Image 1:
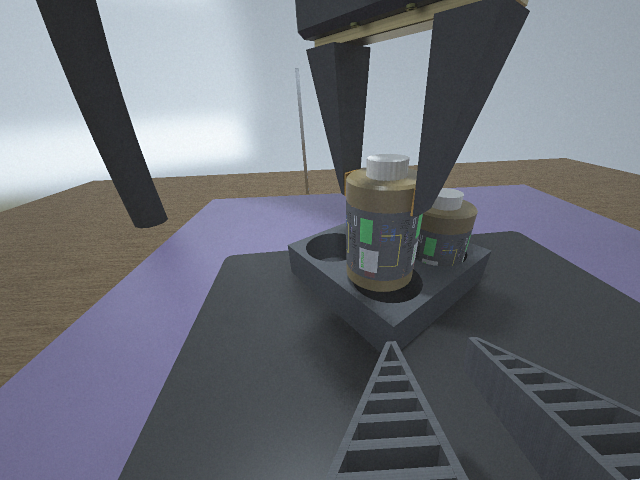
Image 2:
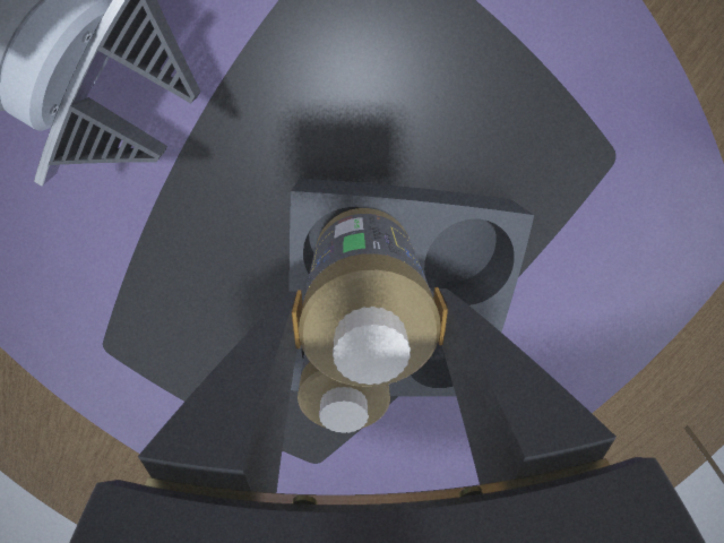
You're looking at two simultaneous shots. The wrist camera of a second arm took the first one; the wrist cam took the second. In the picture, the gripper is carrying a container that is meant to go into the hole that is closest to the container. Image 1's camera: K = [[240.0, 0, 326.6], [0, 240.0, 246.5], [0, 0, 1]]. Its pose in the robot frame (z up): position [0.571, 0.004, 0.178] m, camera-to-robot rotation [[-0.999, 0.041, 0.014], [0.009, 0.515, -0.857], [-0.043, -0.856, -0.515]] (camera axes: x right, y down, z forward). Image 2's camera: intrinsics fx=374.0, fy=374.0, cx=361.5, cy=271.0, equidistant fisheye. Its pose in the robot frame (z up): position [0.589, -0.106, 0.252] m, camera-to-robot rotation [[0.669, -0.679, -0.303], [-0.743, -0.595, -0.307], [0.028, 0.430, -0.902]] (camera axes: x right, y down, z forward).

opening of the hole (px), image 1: (386, 278)
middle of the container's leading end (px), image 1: (378, 271)
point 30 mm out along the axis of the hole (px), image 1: (389, 250)
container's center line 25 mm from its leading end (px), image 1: (380, 248)
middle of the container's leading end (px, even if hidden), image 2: (363, 253)
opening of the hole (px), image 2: (353, 255)
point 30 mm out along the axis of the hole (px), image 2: (353, 277)
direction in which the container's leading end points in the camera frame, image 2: [-0.03, -0.43, 0.90]
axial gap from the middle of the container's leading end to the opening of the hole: 6.6 mm
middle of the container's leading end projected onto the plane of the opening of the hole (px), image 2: (363, 249)
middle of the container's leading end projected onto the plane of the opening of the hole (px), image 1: (377, 277)
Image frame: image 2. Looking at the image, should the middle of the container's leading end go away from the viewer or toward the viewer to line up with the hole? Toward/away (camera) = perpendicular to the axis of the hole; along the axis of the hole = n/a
away
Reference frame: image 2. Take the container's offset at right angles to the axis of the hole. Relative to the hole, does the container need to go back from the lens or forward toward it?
Back from the lens, 4.0 mm.
